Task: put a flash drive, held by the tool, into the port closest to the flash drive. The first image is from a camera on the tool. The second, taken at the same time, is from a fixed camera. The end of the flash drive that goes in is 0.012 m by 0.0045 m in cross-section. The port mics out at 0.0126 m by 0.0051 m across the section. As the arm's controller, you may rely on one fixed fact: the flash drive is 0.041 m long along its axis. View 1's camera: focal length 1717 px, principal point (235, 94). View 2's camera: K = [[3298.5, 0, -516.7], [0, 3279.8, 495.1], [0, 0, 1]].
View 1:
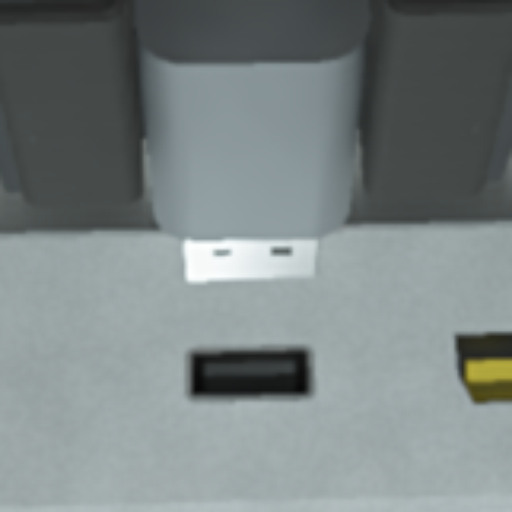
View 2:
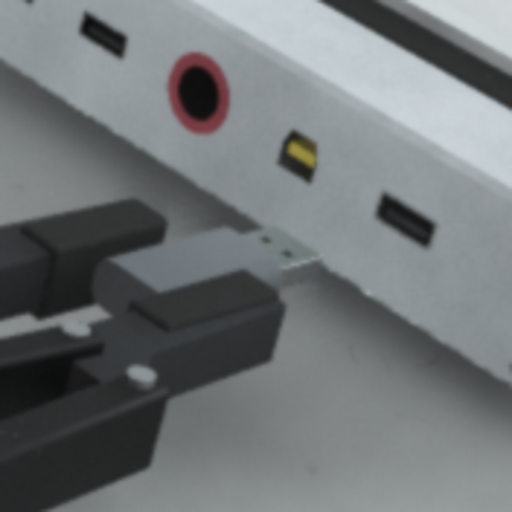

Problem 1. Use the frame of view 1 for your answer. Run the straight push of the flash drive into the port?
Yes. It's lined up and straight, so slide it straight in.
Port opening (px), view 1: (249, 373)
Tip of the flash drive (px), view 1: (250, 256)
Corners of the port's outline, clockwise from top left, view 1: (190, 352), (308, 349), (310, 394), (190, 397)
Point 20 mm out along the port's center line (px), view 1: (250, 294)
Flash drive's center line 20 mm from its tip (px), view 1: (251, 150)
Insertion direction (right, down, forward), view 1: [0.00, 0.52, 0.85]
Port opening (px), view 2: (405, 220)
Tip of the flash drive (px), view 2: (296, 251)
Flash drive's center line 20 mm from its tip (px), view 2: (215, 274)
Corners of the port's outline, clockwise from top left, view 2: (383, 191), (435, 224), (428, 249), (375, 216)
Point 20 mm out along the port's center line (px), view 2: (328, 241)
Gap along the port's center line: 28 mm
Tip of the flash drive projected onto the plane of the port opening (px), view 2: (405, 221)
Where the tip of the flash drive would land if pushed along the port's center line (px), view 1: (249, 371)
